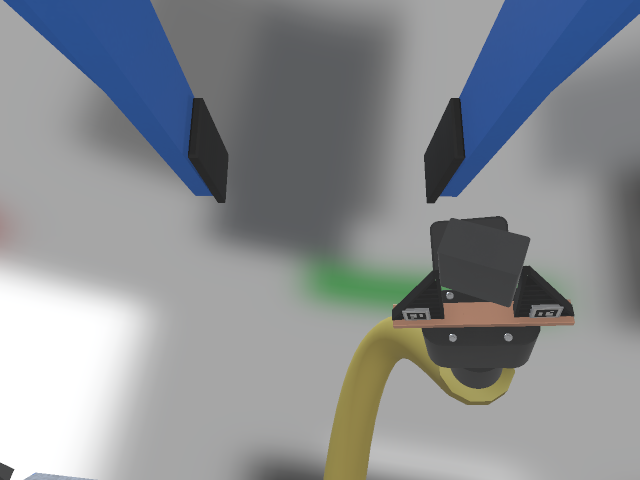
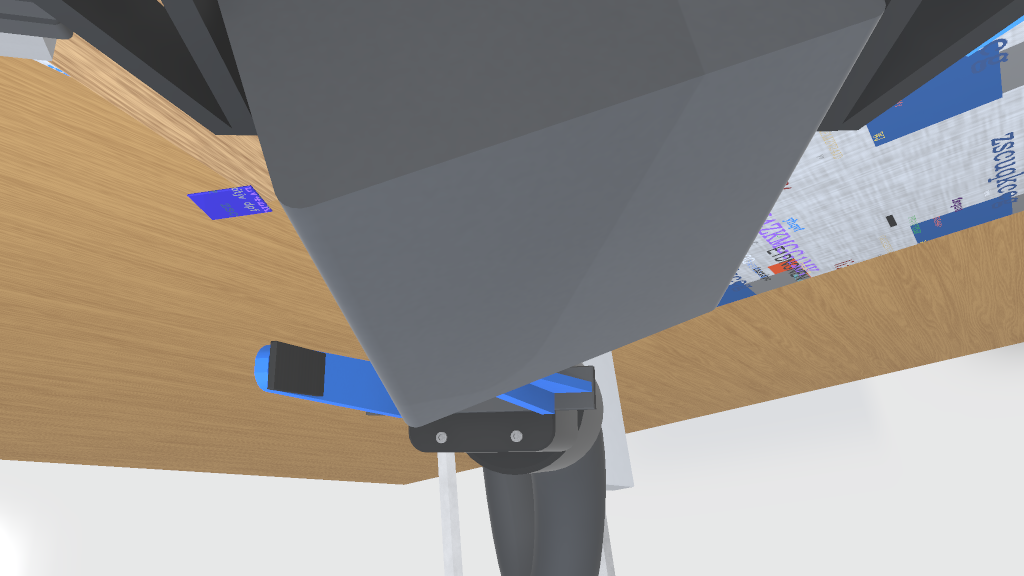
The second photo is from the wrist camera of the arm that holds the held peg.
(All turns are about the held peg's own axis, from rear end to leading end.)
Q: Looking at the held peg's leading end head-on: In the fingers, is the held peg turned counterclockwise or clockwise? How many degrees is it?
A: 22 degrees clockwise

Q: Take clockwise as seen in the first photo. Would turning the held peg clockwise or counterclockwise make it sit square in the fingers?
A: counterclockwise

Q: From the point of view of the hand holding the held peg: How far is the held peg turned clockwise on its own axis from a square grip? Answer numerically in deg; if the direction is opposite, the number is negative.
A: -22
